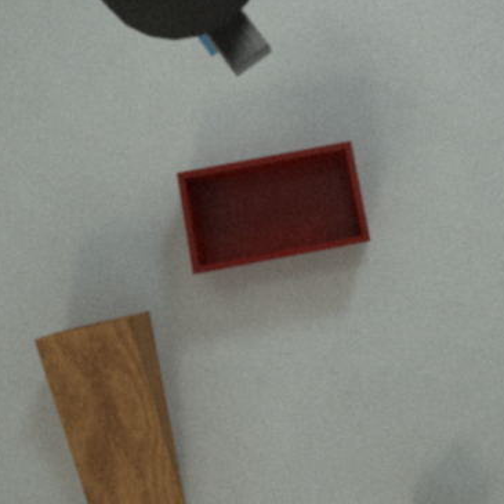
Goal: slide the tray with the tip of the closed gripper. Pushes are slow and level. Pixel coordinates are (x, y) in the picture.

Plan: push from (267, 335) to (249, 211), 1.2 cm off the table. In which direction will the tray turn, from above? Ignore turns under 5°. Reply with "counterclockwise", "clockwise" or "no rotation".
clockwise
